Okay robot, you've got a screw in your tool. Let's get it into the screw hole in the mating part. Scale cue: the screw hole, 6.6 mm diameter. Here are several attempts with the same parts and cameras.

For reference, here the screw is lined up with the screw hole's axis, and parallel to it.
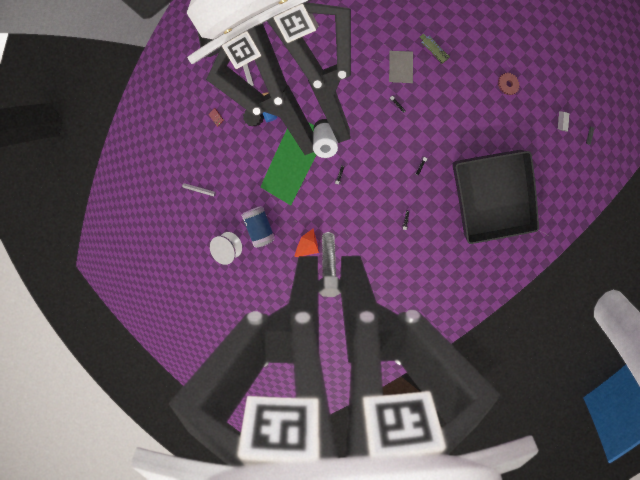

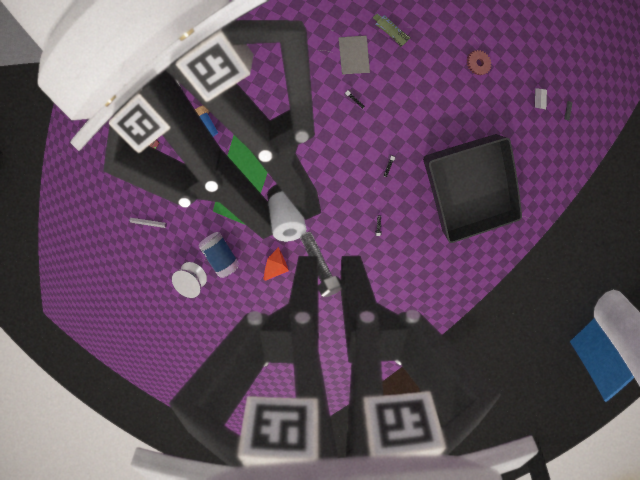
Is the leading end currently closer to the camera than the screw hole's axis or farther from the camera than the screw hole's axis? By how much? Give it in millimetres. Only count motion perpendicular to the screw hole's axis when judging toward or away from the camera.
3.5 mm farther

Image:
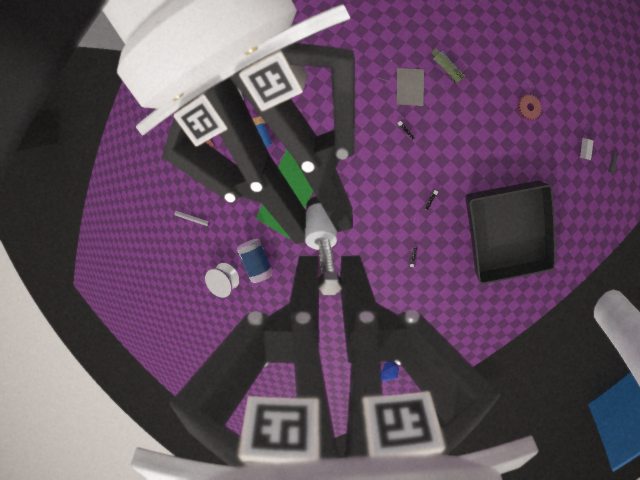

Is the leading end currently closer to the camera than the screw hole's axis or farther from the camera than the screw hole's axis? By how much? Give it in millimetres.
0.4 mm closer

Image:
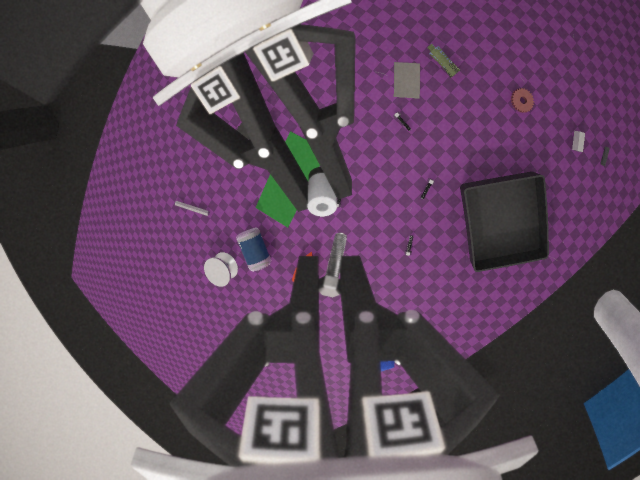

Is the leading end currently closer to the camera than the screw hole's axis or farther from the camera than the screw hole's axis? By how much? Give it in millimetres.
2.3 mm closer

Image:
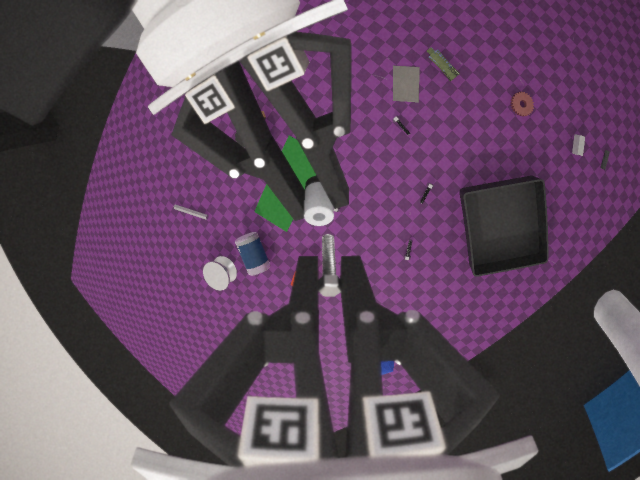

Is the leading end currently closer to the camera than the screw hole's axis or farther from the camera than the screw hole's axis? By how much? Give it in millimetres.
2.9 mm closer

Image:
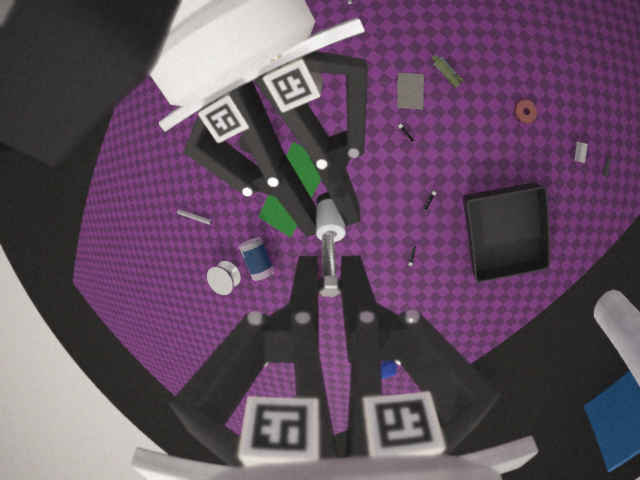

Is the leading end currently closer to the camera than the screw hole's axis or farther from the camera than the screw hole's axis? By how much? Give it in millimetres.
11.9 mm closer

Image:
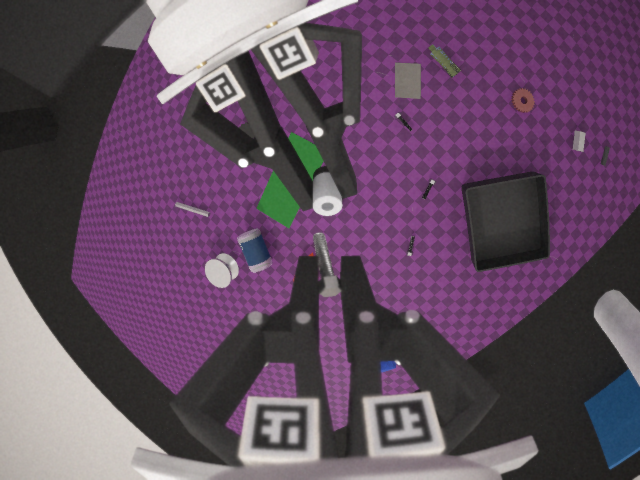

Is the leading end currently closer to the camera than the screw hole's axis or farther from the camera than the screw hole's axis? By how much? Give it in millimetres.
1.9 mm closer

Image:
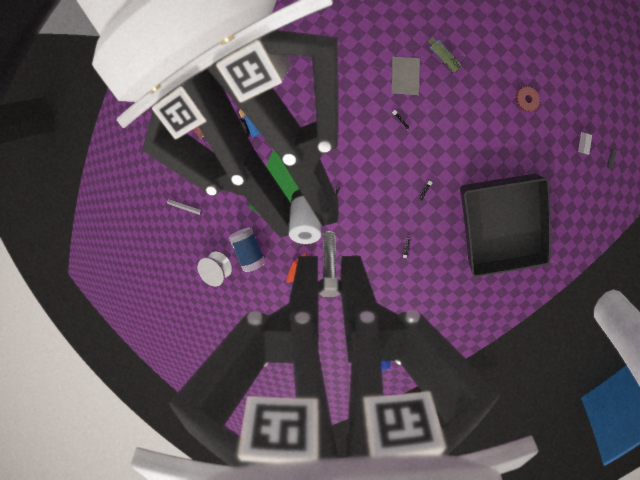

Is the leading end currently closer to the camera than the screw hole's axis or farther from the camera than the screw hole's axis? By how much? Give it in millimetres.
1.8 mm closer
